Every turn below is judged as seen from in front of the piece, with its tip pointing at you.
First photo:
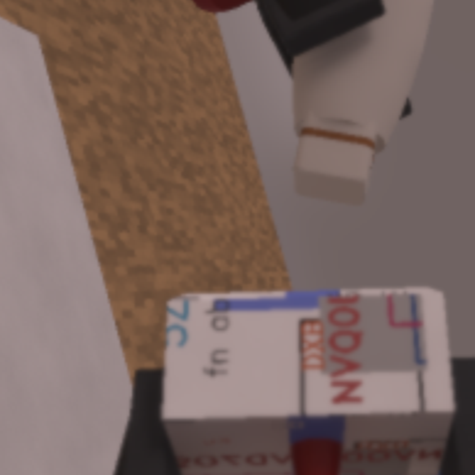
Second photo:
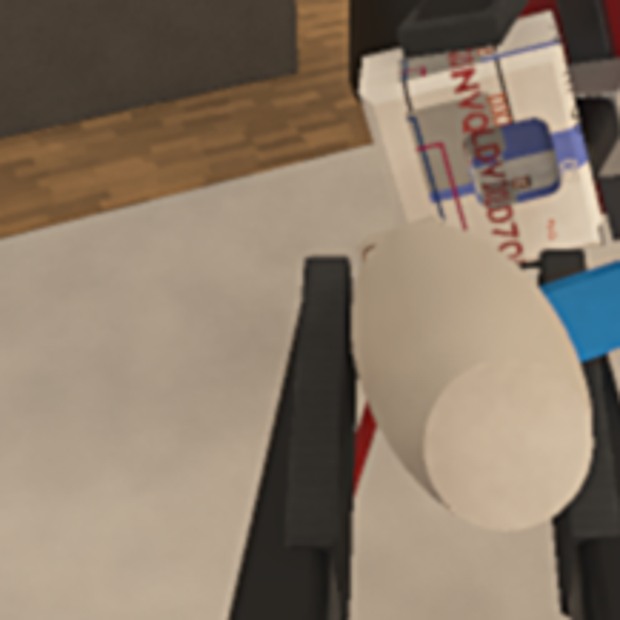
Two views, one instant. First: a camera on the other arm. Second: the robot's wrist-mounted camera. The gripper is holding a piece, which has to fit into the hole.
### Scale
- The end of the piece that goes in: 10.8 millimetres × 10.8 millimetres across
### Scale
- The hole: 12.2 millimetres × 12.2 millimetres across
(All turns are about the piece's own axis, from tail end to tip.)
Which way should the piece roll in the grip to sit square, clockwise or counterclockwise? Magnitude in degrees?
15° counterclockwise
